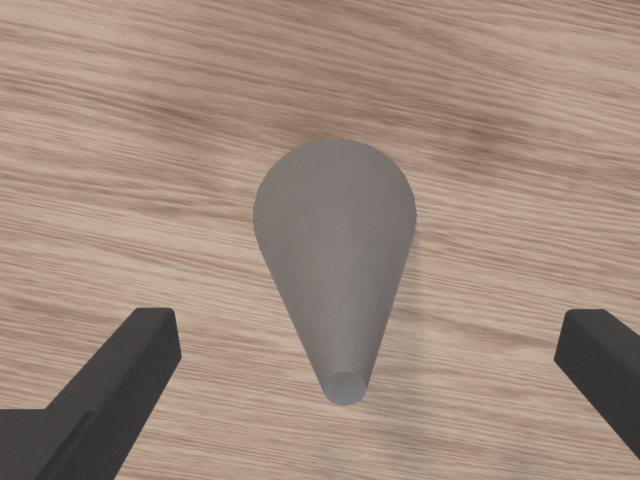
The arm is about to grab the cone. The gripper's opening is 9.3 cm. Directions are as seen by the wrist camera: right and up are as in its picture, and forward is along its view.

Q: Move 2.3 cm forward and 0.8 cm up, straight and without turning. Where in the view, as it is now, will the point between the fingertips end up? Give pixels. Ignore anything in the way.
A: (359, 288)

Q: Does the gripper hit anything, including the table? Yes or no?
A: No

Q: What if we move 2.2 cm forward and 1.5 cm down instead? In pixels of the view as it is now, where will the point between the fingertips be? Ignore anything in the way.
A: (358, 367)

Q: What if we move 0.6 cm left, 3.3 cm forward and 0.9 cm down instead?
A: (336, 337)

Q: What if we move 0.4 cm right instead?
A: (385, 334)

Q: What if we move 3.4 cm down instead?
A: (367, 474)
